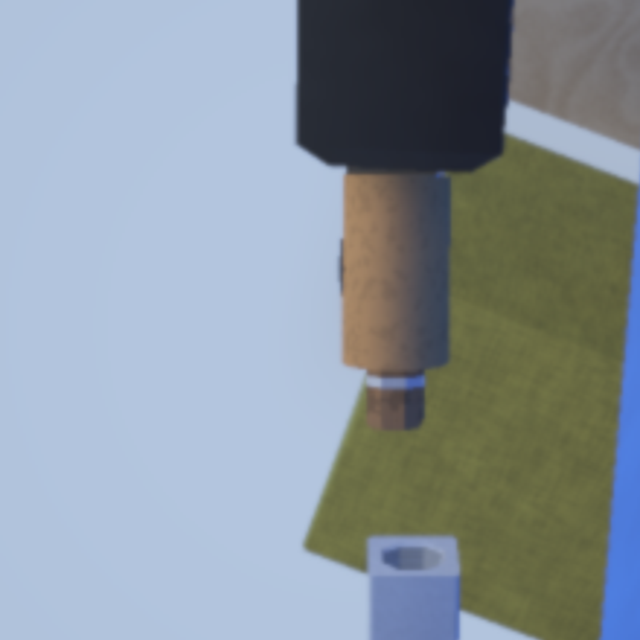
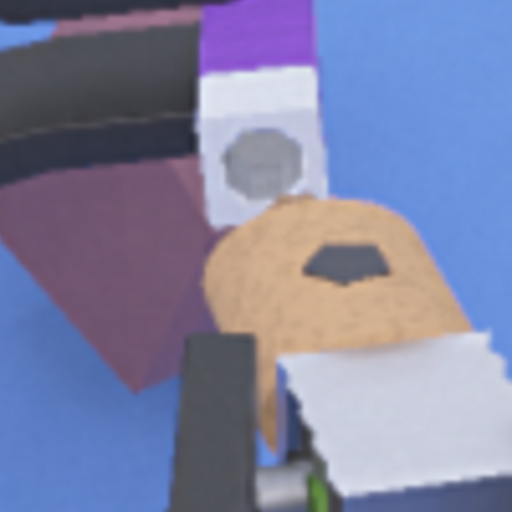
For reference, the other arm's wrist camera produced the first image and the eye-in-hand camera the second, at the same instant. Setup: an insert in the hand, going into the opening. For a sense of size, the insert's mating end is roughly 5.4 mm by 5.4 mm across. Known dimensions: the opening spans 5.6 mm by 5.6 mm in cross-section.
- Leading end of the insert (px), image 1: [395, 426]
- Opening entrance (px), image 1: [412, 556]
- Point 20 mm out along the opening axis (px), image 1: [414, 358]
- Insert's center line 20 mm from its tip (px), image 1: [396, 215]
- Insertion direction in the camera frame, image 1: [0.00, 0.96, 0.29]
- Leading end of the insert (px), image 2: [293, 226]
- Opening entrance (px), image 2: [263, 167]
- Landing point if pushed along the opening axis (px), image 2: [290, 143]
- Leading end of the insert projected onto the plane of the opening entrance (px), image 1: [394, 546]
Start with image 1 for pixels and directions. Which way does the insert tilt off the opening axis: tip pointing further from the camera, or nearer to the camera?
Nearer
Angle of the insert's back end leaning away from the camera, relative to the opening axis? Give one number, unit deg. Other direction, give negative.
12
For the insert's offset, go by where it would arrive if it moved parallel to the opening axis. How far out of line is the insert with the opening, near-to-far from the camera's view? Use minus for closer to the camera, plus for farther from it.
+2 mm
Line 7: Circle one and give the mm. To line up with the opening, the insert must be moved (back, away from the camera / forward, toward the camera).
Forward, toward the camera, 2 mm
